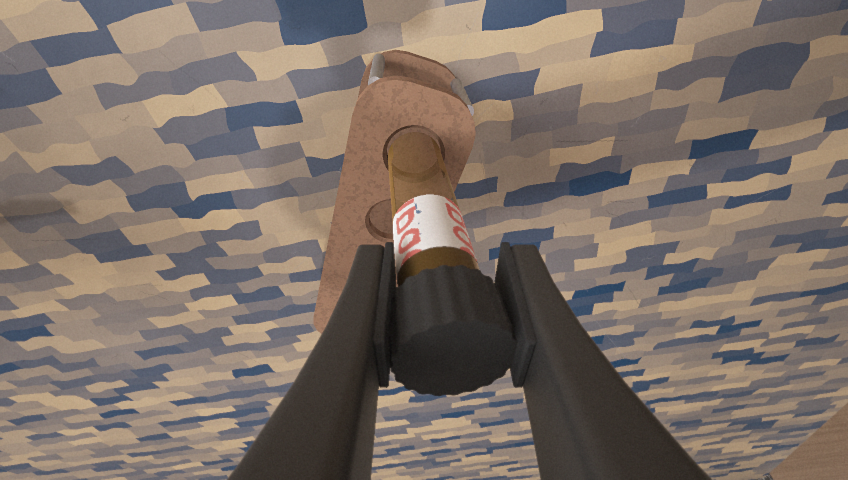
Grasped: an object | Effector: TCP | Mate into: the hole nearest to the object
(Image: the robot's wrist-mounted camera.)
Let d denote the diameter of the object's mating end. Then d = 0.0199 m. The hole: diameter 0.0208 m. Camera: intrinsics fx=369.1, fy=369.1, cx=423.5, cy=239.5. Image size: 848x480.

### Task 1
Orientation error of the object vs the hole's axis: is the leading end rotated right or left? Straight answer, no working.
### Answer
left
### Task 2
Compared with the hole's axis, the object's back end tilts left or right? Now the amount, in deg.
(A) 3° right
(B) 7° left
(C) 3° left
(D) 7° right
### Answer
A
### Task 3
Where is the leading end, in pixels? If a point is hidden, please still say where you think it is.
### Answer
[414, 156]
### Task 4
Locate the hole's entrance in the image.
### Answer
[414, 155]
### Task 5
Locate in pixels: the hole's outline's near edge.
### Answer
[412, 129]
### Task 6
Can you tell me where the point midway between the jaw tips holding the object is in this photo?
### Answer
[446, 265]
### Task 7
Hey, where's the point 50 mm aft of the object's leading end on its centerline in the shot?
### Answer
[430, 238]
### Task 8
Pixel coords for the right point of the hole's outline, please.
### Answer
[441, 153]
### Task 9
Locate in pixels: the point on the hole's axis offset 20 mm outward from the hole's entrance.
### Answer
[416, 182]
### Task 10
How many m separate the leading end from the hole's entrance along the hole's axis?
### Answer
0.0006 m
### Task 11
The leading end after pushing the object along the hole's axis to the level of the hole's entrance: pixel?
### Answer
[414, 155]
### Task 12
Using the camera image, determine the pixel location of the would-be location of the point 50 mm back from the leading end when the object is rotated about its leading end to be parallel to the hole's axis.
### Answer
[420, 238]
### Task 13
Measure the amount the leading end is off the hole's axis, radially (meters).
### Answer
0.0000 m
